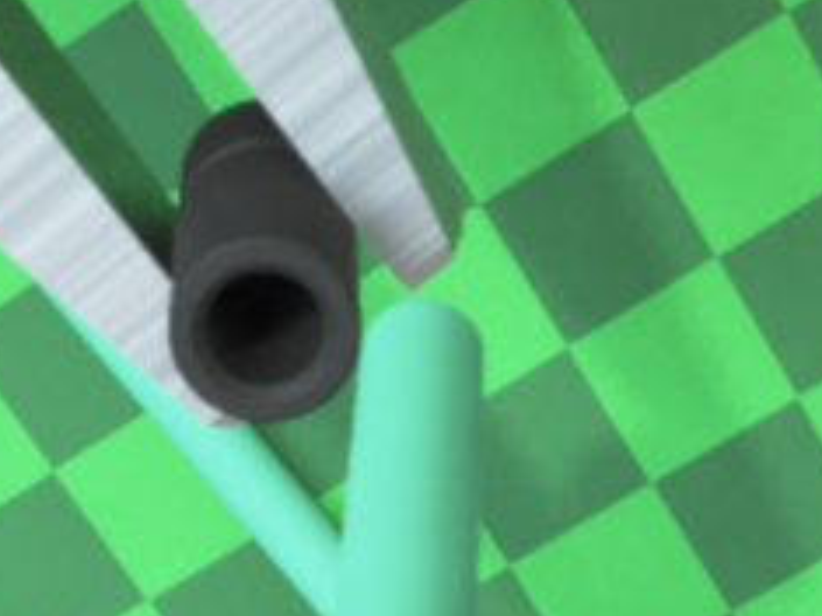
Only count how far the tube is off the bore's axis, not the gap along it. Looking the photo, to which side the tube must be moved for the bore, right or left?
Left

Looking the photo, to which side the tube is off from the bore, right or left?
Right

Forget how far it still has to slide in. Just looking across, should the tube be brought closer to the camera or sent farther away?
farther away

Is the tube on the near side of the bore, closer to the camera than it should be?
Yes

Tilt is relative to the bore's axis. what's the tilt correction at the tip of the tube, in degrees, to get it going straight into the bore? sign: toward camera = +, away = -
-2°

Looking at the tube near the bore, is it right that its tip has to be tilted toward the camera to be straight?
No

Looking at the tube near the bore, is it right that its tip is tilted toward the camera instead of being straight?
Yes

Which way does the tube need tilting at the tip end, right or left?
Left
